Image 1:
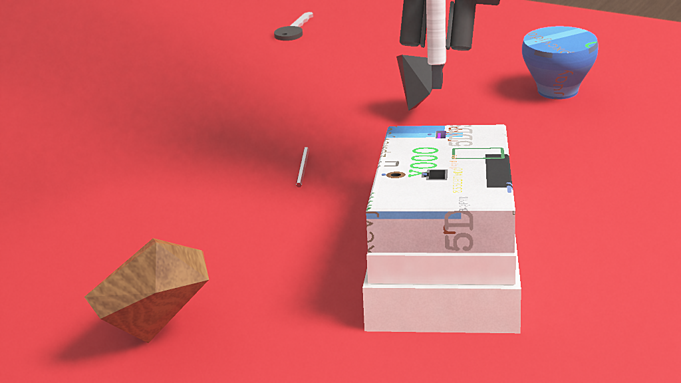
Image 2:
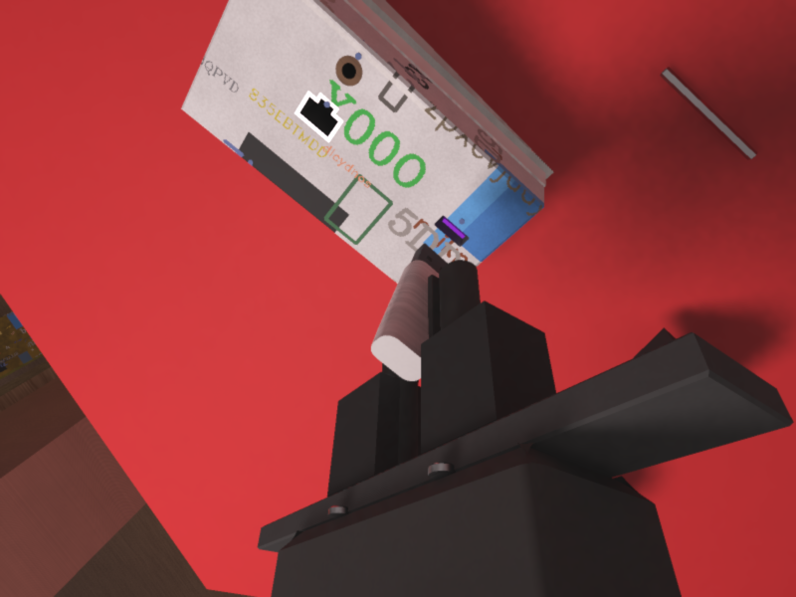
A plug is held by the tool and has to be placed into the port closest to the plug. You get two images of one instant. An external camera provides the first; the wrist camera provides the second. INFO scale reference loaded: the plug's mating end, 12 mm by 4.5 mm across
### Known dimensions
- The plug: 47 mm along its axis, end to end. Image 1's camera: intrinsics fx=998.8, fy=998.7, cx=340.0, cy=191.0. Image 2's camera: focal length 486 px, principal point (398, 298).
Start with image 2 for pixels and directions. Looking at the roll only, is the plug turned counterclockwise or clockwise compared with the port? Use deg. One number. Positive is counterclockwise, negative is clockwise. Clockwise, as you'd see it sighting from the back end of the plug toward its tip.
-2

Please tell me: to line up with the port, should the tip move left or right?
right

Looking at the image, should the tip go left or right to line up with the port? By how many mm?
right, 2.3 mm

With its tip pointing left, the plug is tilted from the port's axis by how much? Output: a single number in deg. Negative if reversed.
0

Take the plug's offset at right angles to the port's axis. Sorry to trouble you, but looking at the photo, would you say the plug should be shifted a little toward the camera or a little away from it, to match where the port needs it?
away

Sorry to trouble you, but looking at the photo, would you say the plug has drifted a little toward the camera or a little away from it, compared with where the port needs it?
toward

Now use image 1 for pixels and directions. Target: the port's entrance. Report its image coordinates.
(440, 134)

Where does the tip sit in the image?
(437, 86)

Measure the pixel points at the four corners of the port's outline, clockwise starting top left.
(435, 130), (446, 130), (445, 138), (435, 138)

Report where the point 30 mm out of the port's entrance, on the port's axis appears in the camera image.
(439, 75)

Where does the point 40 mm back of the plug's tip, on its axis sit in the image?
(435, 2)

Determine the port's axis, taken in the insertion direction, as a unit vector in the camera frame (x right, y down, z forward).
[0.05, 0.94, 0.35]

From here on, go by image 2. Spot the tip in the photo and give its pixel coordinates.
(434, 259)

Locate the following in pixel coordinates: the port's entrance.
(451, 231)

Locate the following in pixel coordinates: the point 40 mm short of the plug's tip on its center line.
(406, 340)

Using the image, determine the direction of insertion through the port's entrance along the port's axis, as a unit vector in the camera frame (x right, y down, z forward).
[0.24, -0.55, 0.80]

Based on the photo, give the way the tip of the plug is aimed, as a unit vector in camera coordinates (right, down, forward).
[0.23, -0.55, 0.80]

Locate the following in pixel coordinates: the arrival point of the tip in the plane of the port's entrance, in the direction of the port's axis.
(447, 223)

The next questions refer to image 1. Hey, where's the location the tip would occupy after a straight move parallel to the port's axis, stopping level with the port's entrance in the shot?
(438, 136)
